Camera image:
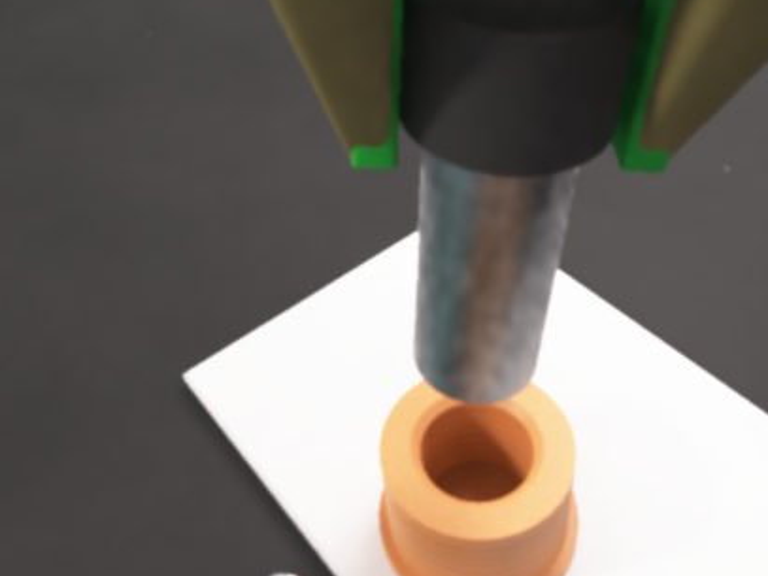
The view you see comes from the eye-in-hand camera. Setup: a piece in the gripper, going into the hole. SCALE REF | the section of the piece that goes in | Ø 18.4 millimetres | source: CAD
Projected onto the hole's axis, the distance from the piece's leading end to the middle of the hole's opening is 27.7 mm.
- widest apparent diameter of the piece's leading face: 98 px
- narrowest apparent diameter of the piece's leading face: 75 px
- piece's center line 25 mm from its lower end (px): (489, 235)
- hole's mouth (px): (476, 445)
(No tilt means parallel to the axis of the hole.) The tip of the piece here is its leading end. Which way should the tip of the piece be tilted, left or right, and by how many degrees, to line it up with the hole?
Right, 5 degrees
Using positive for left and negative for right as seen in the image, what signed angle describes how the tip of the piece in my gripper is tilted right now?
5°
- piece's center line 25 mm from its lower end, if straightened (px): (471, 238)
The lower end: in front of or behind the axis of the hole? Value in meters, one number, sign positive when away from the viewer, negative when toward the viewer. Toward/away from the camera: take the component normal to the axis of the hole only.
-0.0037
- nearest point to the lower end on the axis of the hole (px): (474, 342)
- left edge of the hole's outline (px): (419, 444)
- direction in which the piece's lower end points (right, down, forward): [-0.02, 0.76, 0.65]
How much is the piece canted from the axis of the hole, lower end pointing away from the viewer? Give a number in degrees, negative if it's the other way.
-1
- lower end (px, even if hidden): (473, 361)
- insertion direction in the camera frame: [0.08, 0.75, 0.66]
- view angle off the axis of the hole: 33°
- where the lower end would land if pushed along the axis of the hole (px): (475, 463)
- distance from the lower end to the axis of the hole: 0.0037 m
